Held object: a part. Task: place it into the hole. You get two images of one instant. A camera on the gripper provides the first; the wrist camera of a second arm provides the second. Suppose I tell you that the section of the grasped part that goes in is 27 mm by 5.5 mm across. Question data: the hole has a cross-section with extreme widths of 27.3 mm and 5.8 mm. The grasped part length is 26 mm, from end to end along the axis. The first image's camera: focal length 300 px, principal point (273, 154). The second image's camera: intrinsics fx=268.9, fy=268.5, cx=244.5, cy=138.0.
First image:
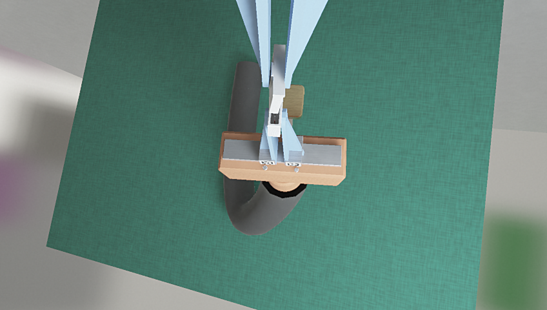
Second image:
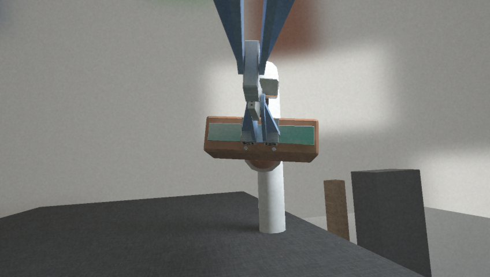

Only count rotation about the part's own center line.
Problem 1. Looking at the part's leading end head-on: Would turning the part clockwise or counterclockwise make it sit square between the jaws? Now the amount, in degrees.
2° counterclockwise

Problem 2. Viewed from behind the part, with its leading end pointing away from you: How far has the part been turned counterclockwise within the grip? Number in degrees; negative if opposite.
2
